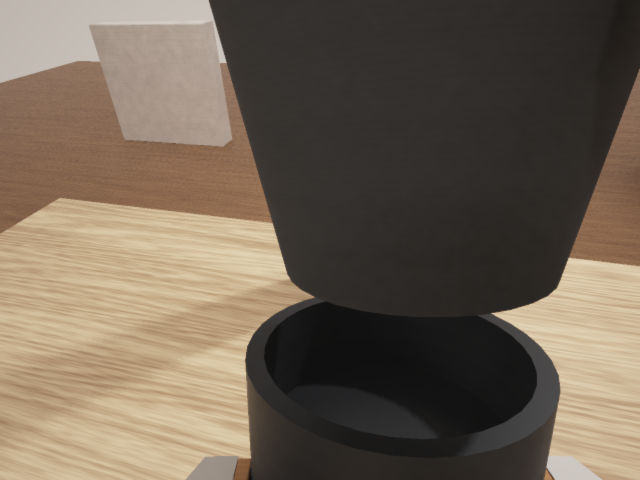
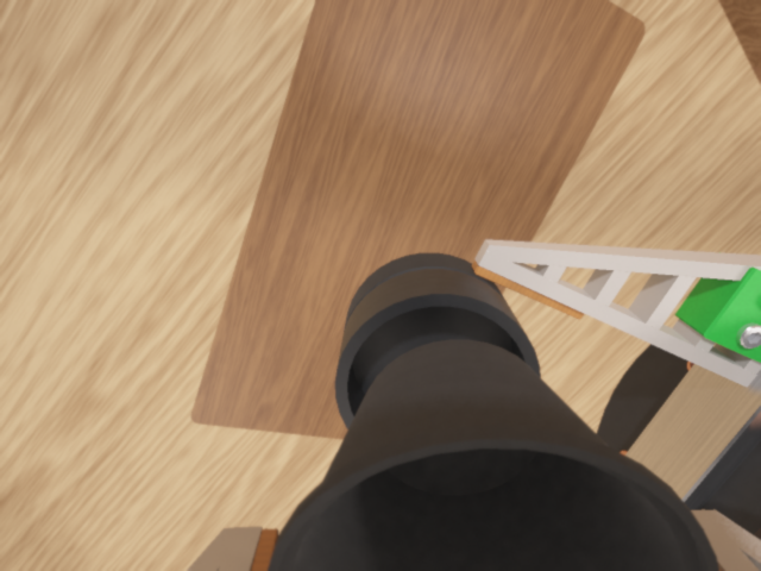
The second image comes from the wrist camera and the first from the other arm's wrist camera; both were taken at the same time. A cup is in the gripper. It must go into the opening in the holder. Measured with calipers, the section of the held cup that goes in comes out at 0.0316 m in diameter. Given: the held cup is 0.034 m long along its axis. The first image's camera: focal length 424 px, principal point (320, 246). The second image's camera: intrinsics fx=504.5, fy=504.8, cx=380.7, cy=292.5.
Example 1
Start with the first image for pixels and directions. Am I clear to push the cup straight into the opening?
Not yet. Swing the cup's tail end 3° to the right, pivoting on its leading end. Shift the cup 2 mm to the left. Then guide it straight in.
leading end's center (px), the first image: (414, 261)
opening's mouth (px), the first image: (393, 346)
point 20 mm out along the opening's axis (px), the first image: (402, 198)
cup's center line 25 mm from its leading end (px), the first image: (418, 40)
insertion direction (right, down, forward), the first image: [0.00, 0.96, 0.28]
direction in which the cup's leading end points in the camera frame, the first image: [0.04, 0.96, 0.27]
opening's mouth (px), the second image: (437, 390)
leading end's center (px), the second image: (455, 423)
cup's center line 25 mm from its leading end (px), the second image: (475, 550)
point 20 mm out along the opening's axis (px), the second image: (449, 459)
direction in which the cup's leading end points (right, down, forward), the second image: [0.04, -0.38, 0.92]
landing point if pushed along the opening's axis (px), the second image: (446, 384)
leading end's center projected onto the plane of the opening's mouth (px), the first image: (408, 350)
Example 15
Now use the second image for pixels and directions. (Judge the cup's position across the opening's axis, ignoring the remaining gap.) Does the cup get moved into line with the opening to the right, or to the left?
left
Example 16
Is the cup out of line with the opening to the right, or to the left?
right
